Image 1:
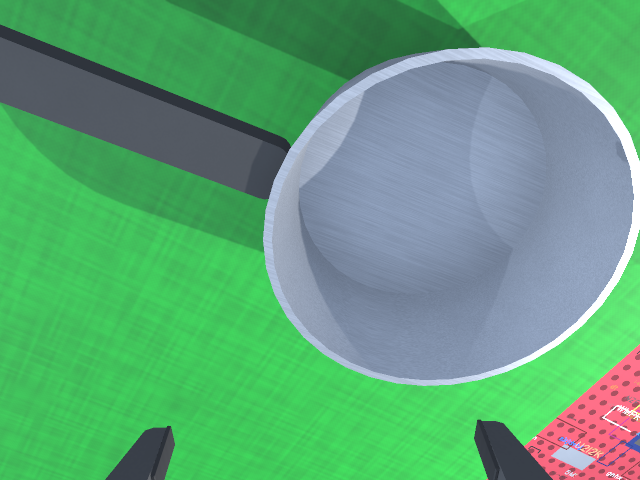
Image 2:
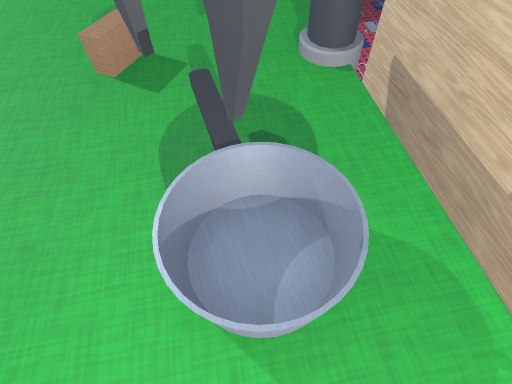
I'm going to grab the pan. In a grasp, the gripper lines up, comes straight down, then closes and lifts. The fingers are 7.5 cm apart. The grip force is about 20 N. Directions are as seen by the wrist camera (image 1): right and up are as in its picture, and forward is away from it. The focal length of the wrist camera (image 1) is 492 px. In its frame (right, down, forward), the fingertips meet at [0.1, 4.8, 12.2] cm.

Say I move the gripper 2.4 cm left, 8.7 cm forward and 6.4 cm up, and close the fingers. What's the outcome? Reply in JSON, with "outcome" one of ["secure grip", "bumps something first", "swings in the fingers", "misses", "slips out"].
{"outcome": "swings in the fingers"}

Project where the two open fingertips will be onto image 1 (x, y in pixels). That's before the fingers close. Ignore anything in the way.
[177, 203] and [354, 199]

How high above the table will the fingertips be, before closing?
4.1 cm
